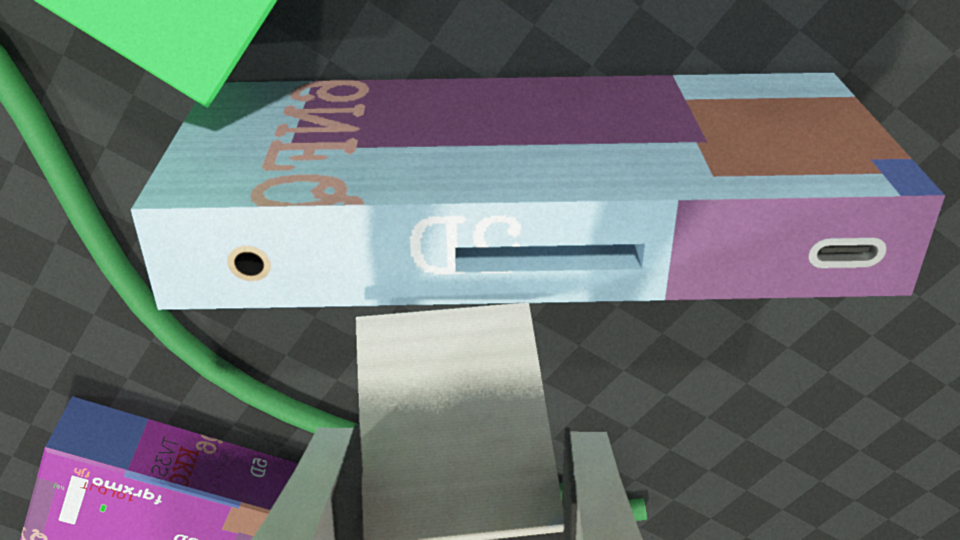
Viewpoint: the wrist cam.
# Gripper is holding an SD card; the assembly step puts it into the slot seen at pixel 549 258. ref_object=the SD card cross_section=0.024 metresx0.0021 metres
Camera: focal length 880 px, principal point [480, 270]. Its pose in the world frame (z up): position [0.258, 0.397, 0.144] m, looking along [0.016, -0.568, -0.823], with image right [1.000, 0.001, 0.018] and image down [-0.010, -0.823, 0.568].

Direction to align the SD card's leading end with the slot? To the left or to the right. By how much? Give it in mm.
15 mm right

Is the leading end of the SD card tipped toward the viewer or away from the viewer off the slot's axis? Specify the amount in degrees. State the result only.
21° toward

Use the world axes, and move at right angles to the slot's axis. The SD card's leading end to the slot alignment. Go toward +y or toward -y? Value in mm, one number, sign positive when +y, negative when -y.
7

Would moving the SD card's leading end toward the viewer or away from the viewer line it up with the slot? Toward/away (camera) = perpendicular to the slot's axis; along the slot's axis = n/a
Toward

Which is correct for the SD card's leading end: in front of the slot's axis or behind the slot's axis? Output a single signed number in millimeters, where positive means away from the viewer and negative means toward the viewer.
6

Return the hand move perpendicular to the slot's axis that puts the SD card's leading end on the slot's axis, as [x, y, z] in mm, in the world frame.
[14.8, 7.1, 0.0]

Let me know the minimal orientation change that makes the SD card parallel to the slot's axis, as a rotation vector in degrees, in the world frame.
[-20, -5, 0]

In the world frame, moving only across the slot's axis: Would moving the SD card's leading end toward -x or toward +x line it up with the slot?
+x
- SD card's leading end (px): [443, 313]
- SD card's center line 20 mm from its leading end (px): [456, 445]
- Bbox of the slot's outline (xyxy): [454, 243, 645, 272]
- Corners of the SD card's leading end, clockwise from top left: [356, 316], [528, 301], [527, 309], [357, 324]
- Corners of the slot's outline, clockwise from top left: [454, 247], [645, 243], [642, 269], [455, 272]
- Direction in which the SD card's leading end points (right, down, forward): [-0.11, -0.81, 0.57]
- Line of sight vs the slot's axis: 34°
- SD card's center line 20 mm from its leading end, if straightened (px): [440, 413]
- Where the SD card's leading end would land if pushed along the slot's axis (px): [443, 300]
